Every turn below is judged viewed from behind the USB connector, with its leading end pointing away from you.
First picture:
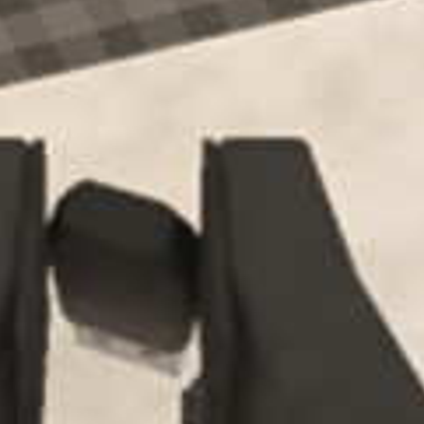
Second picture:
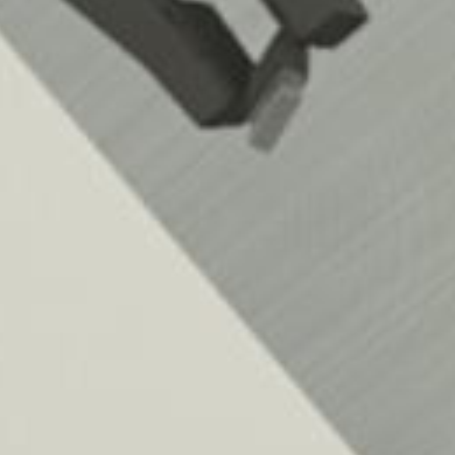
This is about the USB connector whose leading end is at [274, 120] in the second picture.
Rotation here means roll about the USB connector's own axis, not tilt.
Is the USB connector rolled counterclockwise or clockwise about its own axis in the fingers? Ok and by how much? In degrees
18° clockwise

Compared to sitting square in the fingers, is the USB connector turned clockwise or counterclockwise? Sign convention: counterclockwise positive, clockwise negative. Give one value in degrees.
-18
